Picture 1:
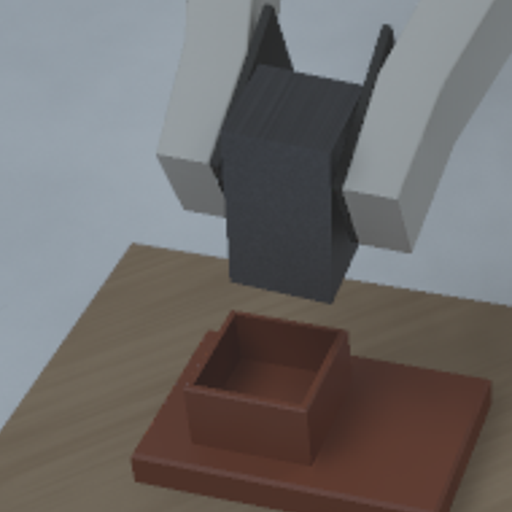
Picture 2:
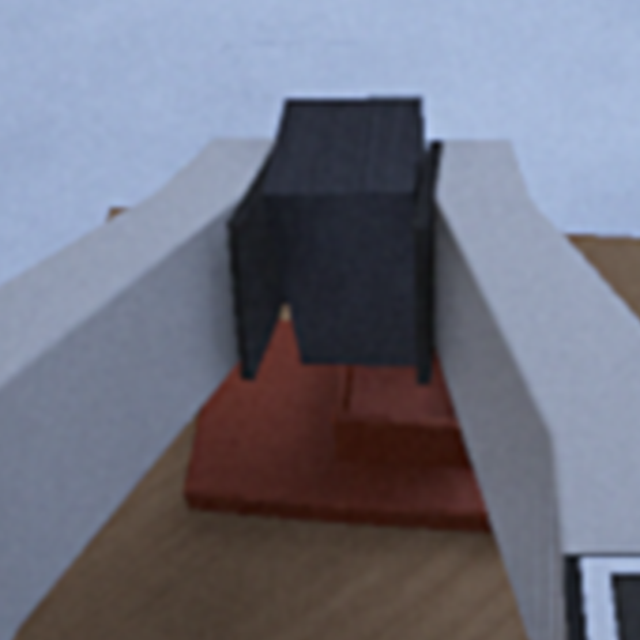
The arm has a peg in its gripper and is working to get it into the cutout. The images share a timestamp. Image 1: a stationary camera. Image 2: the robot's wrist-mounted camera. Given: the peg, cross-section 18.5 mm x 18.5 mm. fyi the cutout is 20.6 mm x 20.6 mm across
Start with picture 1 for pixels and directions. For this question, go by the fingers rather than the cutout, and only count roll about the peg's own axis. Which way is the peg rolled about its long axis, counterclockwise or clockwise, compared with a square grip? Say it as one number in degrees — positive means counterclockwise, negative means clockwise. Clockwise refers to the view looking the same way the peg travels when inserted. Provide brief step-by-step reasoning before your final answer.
Across its tip, its midline runs from (248, 247) to (348, 269)
Square in the fingers, that would run from (248, 247) to (348, 269)
So it's rolled about 0°
=> 0
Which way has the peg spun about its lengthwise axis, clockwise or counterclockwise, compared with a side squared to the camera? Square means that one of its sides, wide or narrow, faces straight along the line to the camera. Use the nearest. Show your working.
Across its tip, its midline runs from (248, 247) to (348, 269)
Square to the camera, that would run from (245, 259) to (350, 257)
So it's rolled about 20° clockwise
=> clockwise
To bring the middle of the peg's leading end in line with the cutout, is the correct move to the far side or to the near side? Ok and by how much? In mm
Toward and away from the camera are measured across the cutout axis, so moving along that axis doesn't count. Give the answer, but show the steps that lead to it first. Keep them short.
Picture 1: tip at (297, 258), cutout at (267, 358)
Picture 2: tip at (371, 316), cutout at (410, 362)
Let g be the gap along the axis, d the offset away from picture 1's camera, and s the offset to the right in picture 1
s ≈ 7.2 mm
In picture 1 it looks 16.8 mm out along the axis: 0.76 g + 0.65 d - 0.01 s = 16.8
In picture 2 it looks 6.8 mm out along the axis: 0.56 g - 0.78 d - 0.28 s = 6.8
Solving: g = 19.7 mm, d = 2.9 mm
=> 2.9 mm to the near side
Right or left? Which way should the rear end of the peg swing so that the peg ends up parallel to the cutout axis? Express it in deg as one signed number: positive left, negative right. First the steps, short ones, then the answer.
Tip at (297, 258)
30 mm back along its center line: (294, 124)
If it were straight, that would be at (284, 114)
The difference has a component of 8.2 px right
At about 6.1 px/mm, that's 8.2 / 6.1 = 1.3 mm
Its rear end leans asin(1.3 / 30) = 2° that way, so its tip points left
=> 2
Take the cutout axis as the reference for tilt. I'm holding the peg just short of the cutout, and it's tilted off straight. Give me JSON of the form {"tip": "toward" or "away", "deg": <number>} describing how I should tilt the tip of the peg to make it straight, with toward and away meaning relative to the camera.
{"tip": "toward", "deg": 6}
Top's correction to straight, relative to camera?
6° away from the camera.
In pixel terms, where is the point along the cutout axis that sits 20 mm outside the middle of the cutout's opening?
(257, 271)
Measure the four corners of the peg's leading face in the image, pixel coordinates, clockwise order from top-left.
(265, 214), (363, 235), (331, 304), (229, 282)
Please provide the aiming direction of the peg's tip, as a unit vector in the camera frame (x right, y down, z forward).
[-0.05, 0.70, 0.72]
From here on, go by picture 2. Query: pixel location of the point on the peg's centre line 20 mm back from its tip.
(356, 219)
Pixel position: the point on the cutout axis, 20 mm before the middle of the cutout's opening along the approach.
(411, 288)
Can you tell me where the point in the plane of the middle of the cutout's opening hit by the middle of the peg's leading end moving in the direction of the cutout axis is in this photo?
(374, 388)
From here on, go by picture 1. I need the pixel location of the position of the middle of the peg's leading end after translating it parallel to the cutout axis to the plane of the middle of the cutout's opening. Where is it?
(305, 344)
